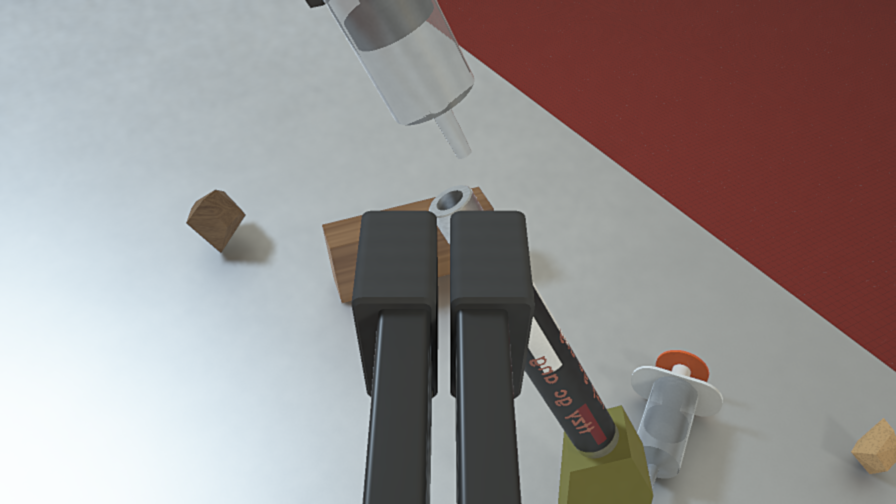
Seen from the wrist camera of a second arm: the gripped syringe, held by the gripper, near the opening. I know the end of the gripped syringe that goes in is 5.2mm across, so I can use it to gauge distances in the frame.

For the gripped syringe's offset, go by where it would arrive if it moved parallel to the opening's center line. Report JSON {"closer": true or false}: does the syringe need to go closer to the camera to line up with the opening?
{"closer": false}

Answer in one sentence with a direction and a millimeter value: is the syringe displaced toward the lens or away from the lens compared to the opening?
It is displaced 3.1 mm toward the lens.

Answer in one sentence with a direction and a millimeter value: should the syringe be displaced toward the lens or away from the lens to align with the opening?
It should be displaced 3.1 mm away from the lens.

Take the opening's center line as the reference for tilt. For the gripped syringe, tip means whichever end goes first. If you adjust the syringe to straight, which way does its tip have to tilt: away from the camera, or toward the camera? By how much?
Toward the camera, 2 degrees

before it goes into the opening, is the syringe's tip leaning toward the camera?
no

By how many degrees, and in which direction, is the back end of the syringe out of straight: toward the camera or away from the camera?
2°, toward the camera

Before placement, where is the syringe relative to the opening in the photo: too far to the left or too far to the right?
It's too far to the right.

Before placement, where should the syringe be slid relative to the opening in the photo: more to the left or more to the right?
It should be slid more to the left.
